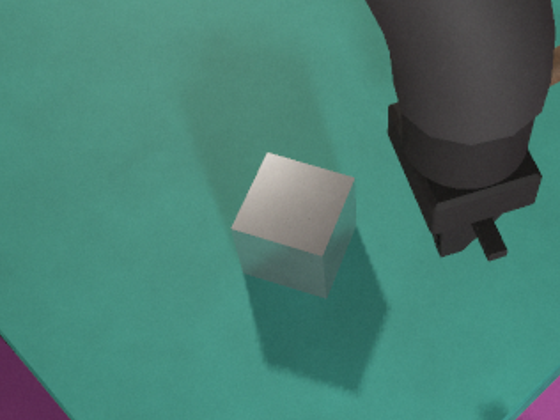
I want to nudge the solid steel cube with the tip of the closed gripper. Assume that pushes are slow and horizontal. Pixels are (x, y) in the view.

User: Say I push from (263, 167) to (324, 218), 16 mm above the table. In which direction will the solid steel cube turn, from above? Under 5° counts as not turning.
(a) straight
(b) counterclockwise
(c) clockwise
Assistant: c
